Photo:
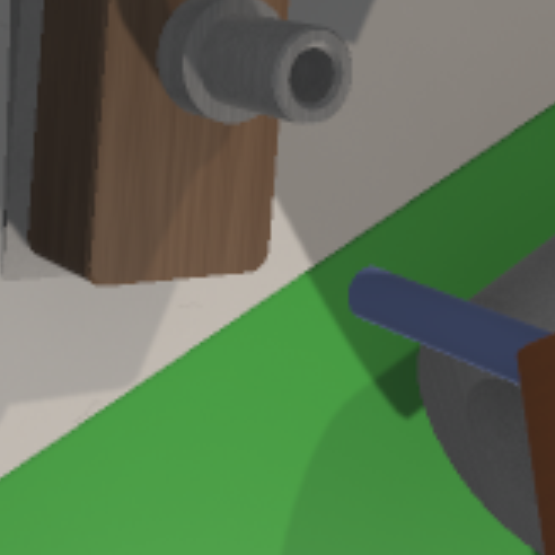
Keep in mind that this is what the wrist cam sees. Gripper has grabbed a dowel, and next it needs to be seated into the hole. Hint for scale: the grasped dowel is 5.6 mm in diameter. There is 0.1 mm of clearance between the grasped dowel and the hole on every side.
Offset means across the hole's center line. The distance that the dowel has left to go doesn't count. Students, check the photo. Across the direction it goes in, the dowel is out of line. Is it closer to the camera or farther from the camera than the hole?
Farther
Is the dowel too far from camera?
Yes
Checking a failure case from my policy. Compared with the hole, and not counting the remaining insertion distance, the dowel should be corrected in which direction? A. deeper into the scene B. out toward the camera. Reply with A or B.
B
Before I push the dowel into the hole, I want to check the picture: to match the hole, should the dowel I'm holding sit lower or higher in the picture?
higher
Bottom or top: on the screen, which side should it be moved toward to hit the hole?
top
